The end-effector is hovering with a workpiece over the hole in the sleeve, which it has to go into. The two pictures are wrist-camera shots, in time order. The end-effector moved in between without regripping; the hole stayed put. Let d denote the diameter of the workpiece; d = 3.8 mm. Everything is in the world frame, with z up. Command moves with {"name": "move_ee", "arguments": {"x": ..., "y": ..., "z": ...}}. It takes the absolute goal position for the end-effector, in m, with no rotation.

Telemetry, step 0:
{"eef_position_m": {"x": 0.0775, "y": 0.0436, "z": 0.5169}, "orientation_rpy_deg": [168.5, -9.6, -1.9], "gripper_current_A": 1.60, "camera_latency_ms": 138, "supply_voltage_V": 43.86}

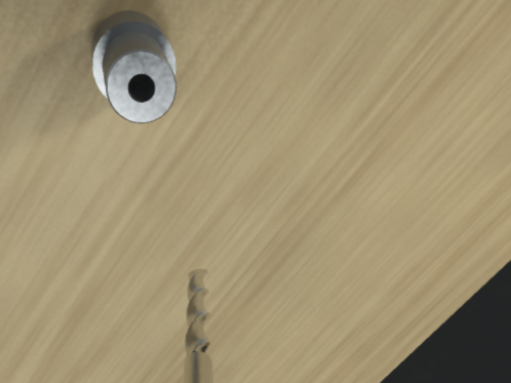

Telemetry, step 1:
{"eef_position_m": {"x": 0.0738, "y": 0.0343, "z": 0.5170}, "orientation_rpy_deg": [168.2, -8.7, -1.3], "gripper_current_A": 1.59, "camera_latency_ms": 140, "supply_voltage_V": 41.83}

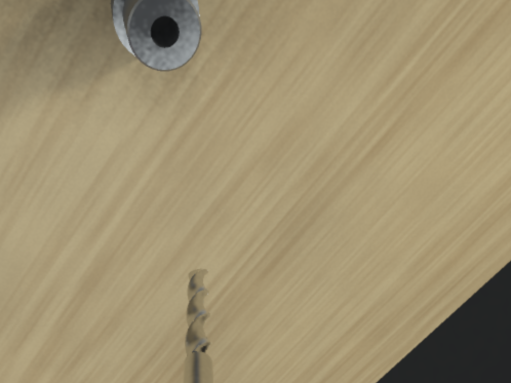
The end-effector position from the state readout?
{"x": 0.0738, "y": 0.0343, "z": 0.5170}
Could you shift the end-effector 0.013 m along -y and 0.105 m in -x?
{"name": "move_ee", "arguments": {"x": -0.0312, "y": 0.0213, "z": 0.5170}}
